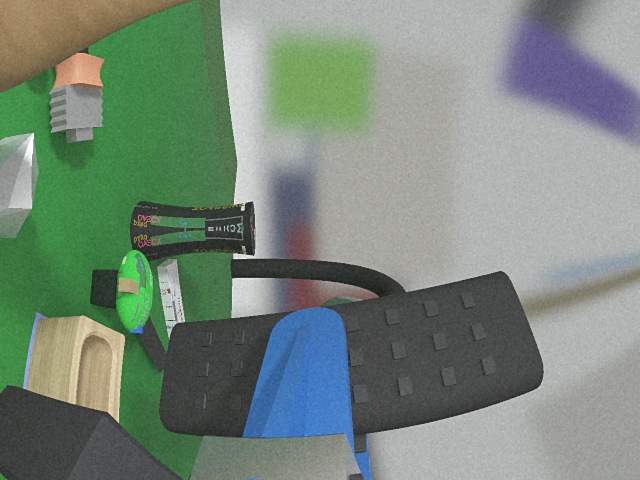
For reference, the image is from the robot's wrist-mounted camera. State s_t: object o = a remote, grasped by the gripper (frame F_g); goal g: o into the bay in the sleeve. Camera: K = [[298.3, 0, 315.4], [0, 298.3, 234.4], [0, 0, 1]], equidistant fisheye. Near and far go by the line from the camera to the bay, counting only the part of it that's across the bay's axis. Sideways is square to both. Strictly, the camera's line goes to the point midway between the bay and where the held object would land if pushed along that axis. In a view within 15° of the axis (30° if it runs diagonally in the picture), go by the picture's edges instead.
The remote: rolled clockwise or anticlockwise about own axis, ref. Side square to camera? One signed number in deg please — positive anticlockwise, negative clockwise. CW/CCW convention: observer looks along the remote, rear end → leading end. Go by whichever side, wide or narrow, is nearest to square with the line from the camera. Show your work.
Across its leading end, its midline runs from (172,430) to (185,327)
Square to the camera, that would run from (182,430) to (177,323)
So it's rolled about 16° clockwise
=> -16

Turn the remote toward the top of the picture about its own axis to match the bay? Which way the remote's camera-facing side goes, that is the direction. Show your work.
Across its leading end, its midline runs from (172,430) to (185,327)
Matched to the bay, that would run from (177,431) to (181,325)
So it's rolled about 8° toward the top of the picture
=> No

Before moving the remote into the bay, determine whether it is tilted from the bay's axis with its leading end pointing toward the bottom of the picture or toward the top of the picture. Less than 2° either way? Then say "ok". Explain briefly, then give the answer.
Leading end at (178,377)
50 mm back along its center line: (311,372)
If it were straight, that would be at (310,370)
The difference has a component of 1.8 px toward the bottom of the picture
At about 3.1 px/mm, that's 1.8 / 3.1 = 0.6 mm
Its rear end leans asin(0.6 / 50) = 1° that way, so its leading end points toward the top of the picture
=> ok

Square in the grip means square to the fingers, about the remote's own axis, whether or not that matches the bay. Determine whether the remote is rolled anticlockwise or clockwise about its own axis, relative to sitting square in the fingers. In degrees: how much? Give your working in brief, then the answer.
Across its leading end, its midline runs from (172,430) to (185,327)
Square in the fingers, that would run from (157,421) to (196,341)
So it's rolled about 26° anticlockwise
=> Anticlockwise, 26°

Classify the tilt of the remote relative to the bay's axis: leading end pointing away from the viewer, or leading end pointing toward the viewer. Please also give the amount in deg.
Toward, 1°

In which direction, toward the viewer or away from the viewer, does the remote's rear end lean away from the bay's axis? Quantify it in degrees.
Away, 1°

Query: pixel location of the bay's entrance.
(97,381)

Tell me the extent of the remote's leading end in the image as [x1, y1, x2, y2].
[159, 324, 194, 431]

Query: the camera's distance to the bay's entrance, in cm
15.3 cm

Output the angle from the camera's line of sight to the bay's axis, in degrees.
38°

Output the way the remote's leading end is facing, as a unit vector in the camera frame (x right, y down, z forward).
[-0.98, 0.18, 0.12]

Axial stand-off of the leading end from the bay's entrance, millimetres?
49.9 mm

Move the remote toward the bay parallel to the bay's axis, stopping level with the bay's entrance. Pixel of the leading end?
(96,372)
